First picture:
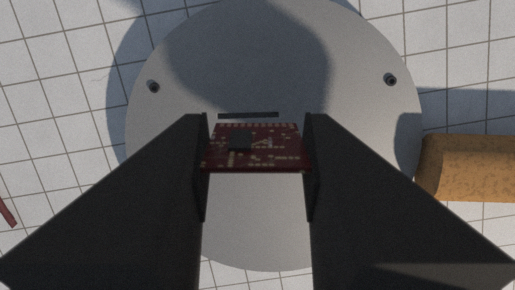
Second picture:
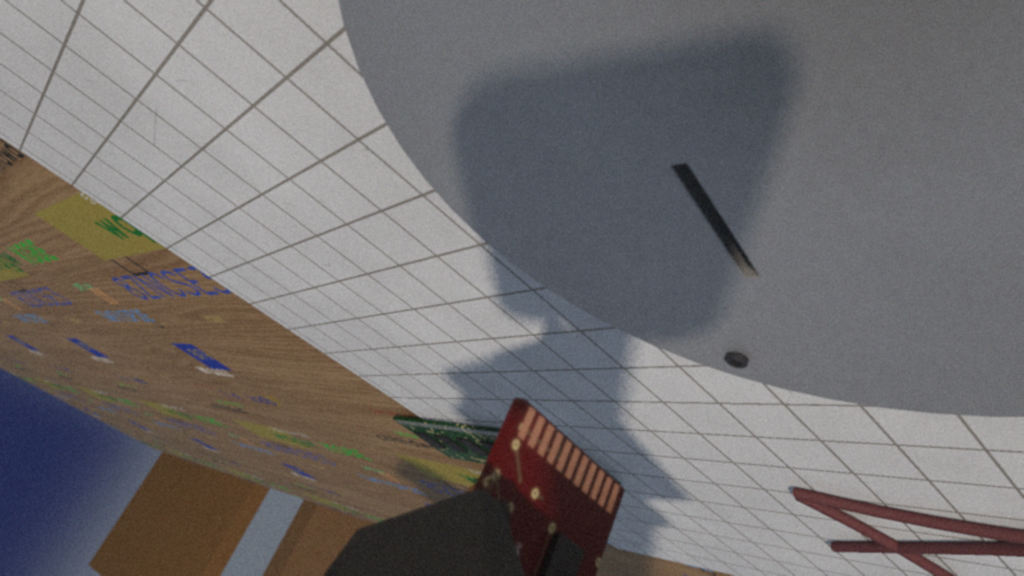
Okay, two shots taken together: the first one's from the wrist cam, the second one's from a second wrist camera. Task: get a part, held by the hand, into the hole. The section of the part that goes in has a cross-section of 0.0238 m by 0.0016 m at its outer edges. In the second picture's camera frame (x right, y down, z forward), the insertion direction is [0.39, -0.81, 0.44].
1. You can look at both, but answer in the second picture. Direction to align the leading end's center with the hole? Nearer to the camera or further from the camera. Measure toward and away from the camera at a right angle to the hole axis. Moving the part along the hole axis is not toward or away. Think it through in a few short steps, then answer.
The second picture: leading end at (574, 445), hole at (717, 225)
The first picture: leading end at (256, 125), hole at (247, 115)
Let g be the gap along the axis, d the offset away from the second picture's camera, and s the offset to the right in the second picture
s ≈ -7.5 mm
In the second picture it looks 29.9 mm out along the axis: 0.81 g + 0.59 d + 0.03 s = 29.9
In the first picture it looks 2.6 mm across the axis (right is positive): -0.86 d - 0.52 s = 2.6
Solving: g = 36.1 mm, d = 1.5 mm
Answer: Nearer
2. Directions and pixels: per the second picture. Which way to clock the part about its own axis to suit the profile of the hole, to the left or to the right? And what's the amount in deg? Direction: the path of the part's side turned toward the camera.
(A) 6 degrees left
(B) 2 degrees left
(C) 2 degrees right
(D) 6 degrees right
B
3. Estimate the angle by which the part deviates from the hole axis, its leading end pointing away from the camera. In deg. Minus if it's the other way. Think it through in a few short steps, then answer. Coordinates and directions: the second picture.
If it were straight, the part would be seen about 74° from end-on
It's seen about 74° from end-on
Its tail end leans 74 - 74 = 0°
Answer: 0
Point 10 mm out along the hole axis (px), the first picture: (247, 122)
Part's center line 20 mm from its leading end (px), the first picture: (256, 148)
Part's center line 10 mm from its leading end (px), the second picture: (543, 525)
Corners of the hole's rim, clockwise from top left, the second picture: (670, 166), (686, 163), (759, 277), (744, 277)
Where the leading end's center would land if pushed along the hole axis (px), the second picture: (663, 214)
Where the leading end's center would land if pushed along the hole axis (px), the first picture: (256, 98)
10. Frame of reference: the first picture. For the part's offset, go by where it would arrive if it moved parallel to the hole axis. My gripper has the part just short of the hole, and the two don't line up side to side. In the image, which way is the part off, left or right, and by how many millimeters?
Right, 3.2 mm
